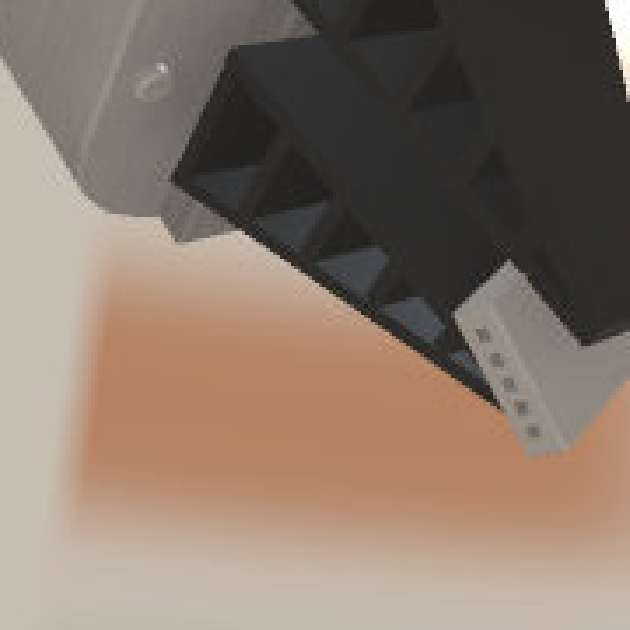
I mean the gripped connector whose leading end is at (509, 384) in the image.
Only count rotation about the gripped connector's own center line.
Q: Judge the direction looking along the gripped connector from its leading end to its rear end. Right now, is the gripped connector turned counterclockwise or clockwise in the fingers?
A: Clockwise

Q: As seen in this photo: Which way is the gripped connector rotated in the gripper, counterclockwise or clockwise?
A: Clockwise

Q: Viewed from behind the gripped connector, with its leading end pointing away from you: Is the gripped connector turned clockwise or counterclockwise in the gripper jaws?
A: Counterclockwise
